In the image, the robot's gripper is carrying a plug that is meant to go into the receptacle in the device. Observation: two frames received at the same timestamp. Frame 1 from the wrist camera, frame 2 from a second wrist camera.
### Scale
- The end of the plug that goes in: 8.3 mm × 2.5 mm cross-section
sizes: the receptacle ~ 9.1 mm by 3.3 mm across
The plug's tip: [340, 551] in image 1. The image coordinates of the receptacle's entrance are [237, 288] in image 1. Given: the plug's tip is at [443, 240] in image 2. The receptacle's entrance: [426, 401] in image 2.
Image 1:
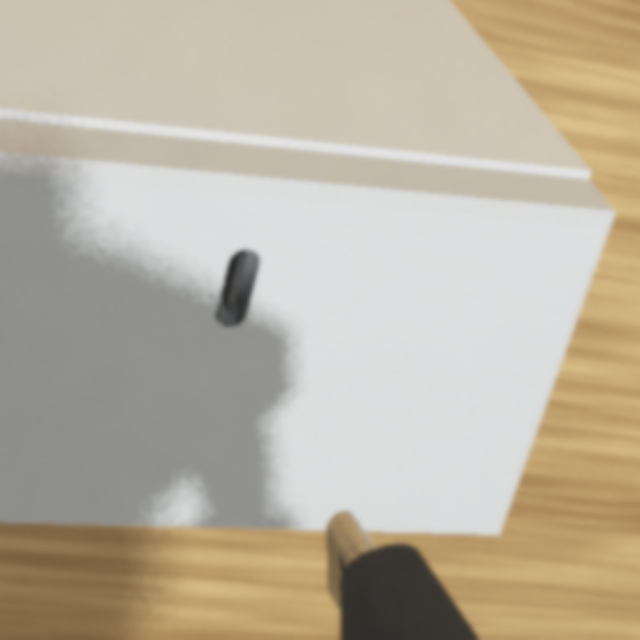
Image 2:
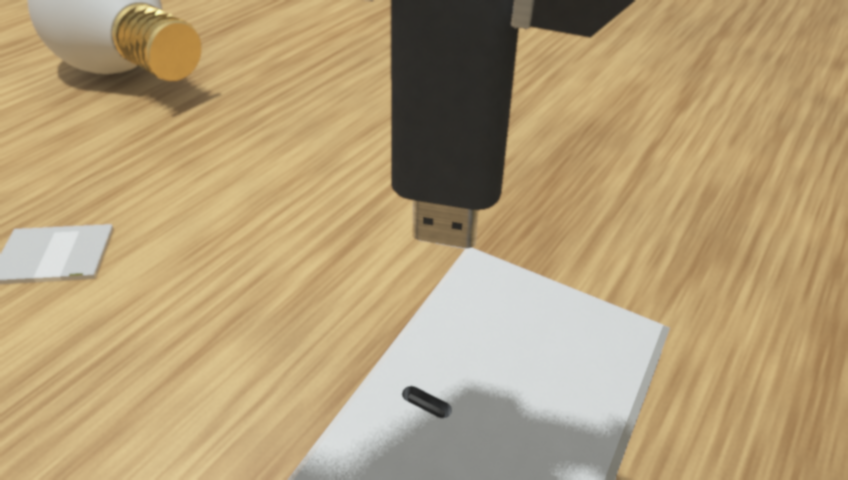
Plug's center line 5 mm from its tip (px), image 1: [367, 595]
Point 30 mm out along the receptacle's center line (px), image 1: [310, 497]
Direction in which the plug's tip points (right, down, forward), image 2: [-0.03, 0.83, 0.55]
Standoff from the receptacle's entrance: 0.0354 m
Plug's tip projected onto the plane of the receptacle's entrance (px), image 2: [433, 397]
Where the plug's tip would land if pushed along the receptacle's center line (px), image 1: [248, 294]

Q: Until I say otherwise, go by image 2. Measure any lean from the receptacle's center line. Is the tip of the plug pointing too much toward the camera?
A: Yes

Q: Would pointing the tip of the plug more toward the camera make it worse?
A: Yes

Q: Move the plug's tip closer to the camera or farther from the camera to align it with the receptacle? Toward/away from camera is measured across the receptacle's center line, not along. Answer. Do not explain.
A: Closer

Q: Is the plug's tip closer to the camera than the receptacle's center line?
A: No

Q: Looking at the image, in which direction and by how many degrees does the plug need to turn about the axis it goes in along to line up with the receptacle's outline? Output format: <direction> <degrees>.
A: clockwise 14

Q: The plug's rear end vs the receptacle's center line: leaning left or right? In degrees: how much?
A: Left, 1°

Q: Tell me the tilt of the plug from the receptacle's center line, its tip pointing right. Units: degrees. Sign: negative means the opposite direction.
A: 1

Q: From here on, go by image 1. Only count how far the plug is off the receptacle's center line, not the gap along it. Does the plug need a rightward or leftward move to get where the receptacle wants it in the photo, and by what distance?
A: Leftward, 0.8 mm

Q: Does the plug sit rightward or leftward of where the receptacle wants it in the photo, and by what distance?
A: Rightward, 0.8 mm
